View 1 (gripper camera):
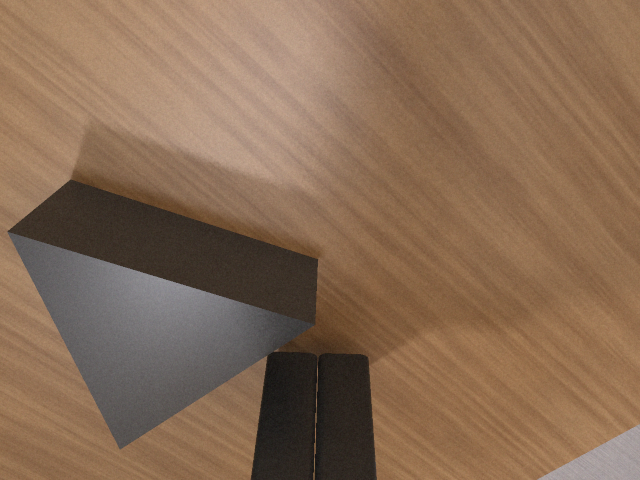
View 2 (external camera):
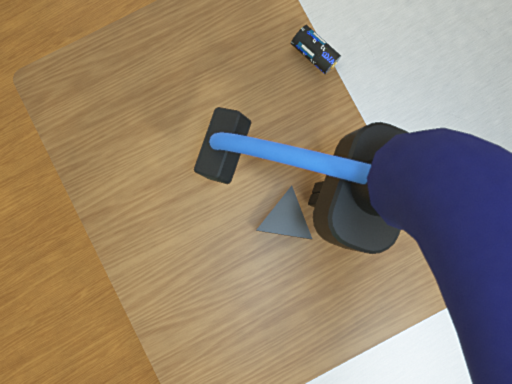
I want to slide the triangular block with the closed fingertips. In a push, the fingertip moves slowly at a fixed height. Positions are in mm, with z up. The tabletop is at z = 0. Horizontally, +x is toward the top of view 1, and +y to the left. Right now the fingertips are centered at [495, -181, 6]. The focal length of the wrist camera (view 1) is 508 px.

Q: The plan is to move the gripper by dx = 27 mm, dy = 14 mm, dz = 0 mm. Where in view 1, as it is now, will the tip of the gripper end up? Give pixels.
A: [256, 278]

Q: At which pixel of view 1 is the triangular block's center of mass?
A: [167, 308]

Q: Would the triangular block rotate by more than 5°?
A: Yes
